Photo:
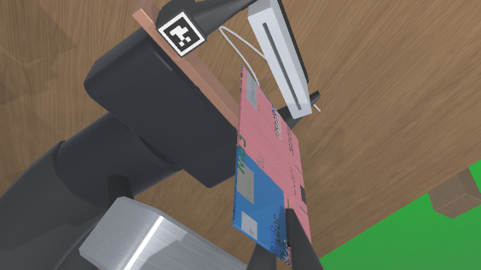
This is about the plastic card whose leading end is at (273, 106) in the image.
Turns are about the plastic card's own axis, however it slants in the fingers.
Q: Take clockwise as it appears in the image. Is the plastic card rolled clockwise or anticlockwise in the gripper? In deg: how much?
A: Anticlockwise, 29 deg

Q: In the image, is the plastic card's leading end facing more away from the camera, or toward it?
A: Away

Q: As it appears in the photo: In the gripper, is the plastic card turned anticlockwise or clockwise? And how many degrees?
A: Anticlockwise, 29 deg
